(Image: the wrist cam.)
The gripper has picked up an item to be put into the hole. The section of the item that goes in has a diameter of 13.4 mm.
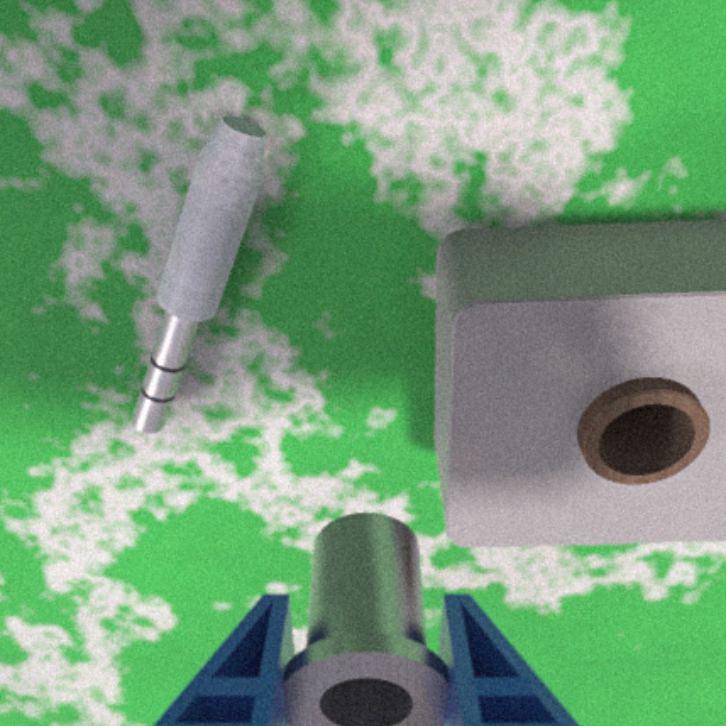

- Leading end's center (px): (366, 549)
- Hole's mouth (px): (646, 441)
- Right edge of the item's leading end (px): (417, 539)
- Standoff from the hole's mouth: 21.7 mm
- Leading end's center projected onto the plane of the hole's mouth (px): (366, 435)
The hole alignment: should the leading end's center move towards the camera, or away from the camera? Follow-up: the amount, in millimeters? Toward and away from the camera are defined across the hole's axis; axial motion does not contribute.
Away, 13.7 mm
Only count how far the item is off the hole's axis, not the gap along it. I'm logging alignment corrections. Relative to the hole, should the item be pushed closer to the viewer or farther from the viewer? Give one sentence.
It should be pushed farther from the viewer.
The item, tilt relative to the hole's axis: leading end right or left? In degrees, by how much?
0°
